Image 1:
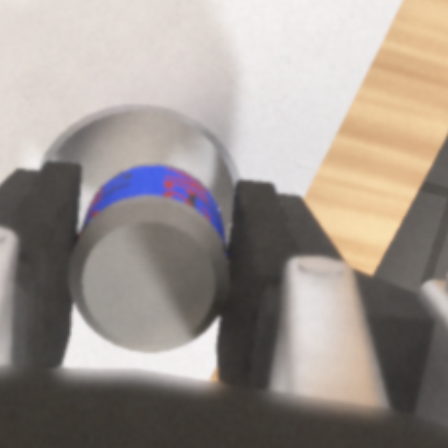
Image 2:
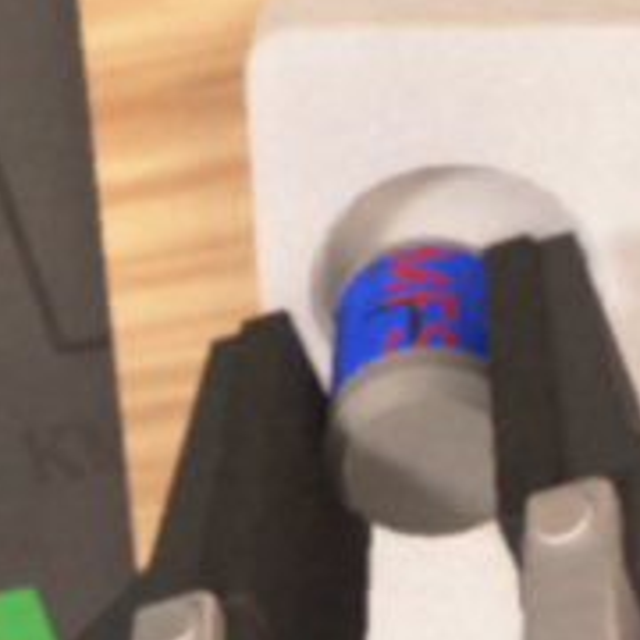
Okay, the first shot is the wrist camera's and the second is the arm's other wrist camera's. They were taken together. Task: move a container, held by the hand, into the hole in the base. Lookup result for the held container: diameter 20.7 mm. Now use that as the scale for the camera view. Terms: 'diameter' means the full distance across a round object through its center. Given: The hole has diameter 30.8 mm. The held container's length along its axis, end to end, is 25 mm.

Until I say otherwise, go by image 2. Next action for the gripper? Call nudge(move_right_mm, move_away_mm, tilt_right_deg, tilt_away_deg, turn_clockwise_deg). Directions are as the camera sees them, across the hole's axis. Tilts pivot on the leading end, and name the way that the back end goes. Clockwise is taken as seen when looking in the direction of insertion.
nudge(3.1, 0.3, -1, 0, 0)
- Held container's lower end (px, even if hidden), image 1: (154, 226)
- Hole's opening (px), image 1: (137, 211)
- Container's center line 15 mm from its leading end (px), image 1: (151, 259)
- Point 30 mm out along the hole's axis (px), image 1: (129, 280)
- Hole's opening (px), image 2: (457, 291)
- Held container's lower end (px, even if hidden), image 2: (429, 304)
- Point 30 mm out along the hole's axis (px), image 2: (459, 493)
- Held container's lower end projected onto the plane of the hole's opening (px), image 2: (430, 288)
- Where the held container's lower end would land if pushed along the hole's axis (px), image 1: (154, 221)

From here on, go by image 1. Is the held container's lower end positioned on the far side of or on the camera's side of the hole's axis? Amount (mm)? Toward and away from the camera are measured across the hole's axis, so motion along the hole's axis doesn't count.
1.3 mm to the far side

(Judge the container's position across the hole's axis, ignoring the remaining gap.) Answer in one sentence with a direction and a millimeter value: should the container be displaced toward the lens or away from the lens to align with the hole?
It should be displaced 1.3 mm toward the lens.

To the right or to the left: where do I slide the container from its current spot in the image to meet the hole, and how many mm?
To the left, 2.8 mm

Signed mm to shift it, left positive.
2.8 mm
